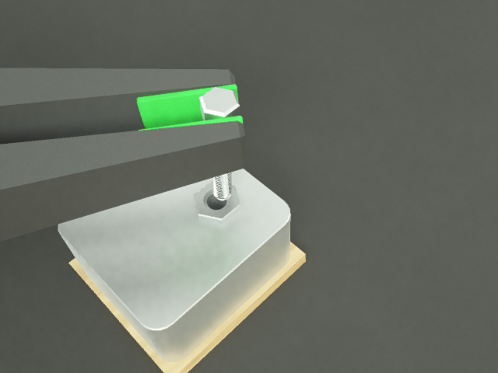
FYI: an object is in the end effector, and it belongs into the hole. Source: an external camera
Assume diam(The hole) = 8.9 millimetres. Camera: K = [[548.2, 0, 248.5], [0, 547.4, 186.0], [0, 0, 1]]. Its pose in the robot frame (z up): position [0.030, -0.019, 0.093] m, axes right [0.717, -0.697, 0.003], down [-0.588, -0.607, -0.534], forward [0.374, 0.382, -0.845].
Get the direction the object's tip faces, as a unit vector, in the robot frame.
[-0.04, -0.02, -1.00]
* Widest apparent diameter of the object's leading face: 18 px
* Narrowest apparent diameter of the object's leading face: 15 px
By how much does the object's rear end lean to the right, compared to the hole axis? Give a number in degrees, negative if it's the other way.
+4
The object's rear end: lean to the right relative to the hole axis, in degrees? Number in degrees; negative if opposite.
+4
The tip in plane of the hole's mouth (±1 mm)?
Yes
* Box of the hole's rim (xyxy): [206, 191, 226, 208]
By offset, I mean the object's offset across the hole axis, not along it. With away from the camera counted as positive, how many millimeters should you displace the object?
-2 mm
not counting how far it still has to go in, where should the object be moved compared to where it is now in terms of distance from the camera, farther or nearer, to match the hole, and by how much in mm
nearer, 2 mm
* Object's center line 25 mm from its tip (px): (221, 157)
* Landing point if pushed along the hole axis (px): (222, 193)
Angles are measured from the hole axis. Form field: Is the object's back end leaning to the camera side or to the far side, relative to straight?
The back end leans 2° to the camera side.
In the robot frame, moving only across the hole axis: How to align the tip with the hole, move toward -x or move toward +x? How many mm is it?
4 mm -x
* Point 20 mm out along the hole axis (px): (211, 171)
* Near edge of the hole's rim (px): (218, 207)
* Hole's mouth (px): (216, 199)
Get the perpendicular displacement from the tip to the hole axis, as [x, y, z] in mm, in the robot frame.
[-3.8, -0.4, 0.0]
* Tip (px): (222, 193)
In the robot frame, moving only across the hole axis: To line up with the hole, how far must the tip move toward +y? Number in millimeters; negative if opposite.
0
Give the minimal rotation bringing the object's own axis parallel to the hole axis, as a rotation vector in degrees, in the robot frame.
[-4, -2, 0]
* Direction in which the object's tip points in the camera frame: [-0.02, 0.57, 0.82]
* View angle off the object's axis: 34°
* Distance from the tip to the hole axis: 4 mm
